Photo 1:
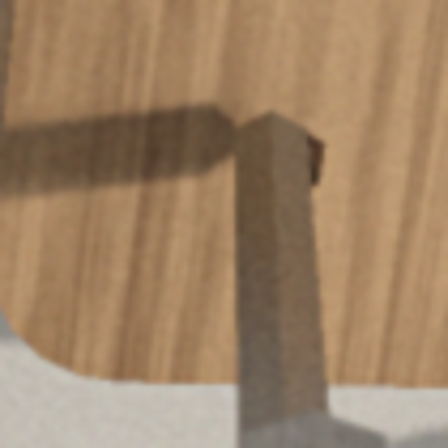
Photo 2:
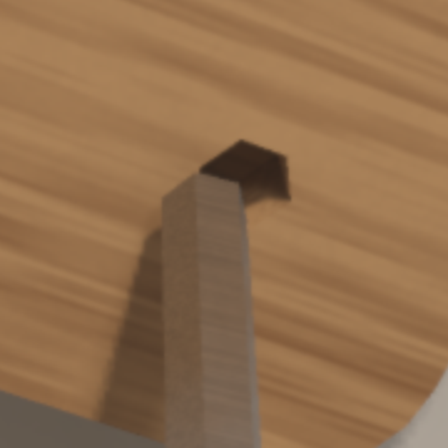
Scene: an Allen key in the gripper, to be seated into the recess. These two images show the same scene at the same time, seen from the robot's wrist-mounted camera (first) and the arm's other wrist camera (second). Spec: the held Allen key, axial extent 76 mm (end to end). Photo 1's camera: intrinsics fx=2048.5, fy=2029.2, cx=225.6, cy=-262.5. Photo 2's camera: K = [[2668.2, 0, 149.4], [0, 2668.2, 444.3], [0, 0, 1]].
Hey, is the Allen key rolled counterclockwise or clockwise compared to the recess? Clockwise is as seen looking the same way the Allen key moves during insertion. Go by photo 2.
counterclockwise
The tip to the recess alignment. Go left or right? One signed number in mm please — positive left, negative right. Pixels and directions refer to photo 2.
-3.1
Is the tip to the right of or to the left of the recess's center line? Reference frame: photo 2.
left
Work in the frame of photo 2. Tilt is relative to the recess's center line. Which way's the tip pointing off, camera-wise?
Toward the camera.
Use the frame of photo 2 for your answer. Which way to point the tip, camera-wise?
Away from the camera.
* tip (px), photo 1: (270, 144)
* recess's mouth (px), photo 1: (283, 162)
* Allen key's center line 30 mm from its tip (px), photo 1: (280, 379)
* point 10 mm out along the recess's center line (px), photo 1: (306, 234)
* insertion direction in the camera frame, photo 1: [-0.14, -0.32, 0.94]
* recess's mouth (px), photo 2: (245, 184)
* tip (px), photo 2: (204, 206)
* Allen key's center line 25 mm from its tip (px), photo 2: (213, 438)
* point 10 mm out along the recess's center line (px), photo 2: (262, 254)
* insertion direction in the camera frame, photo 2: [-0.08, -0.54, 0.84]
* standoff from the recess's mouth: 2.0 mm
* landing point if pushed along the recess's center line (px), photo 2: (201, 192)
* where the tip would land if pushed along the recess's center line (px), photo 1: (266, 131)
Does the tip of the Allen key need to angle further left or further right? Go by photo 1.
Further left
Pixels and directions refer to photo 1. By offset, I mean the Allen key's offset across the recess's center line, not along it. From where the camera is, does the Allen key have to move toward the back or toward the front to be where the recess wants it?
back
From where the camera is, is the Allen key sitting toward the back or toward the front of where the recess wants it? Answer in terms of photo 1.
front
